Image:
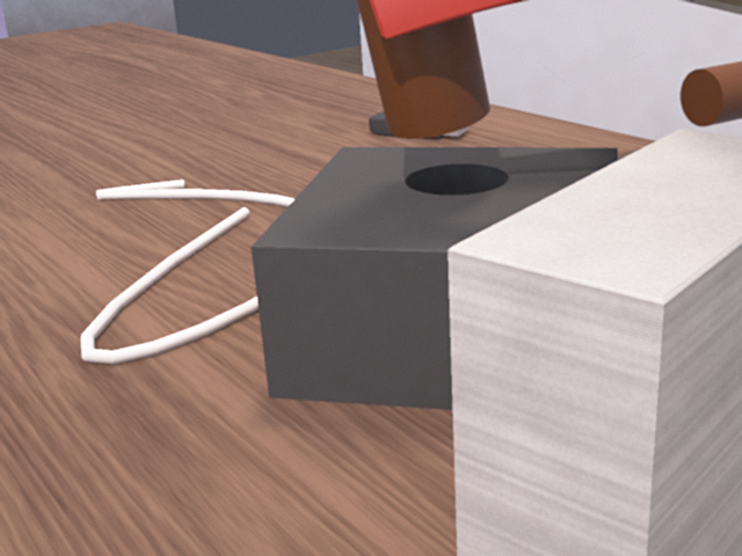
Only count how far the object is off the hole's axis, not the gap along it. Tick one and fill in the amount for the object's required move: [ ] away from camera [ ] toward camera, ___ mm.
Away from camera, 6 mm
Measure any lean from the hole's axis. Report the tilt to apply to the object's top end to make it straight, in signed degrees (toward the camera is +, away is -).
-4°
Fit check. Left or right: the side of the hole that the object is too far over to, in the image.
Left
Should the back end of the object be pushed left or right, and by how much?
Right, 10°
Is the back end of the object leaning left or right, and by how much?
Left, 10°
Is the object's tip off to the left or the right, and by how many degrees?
The right, 10°
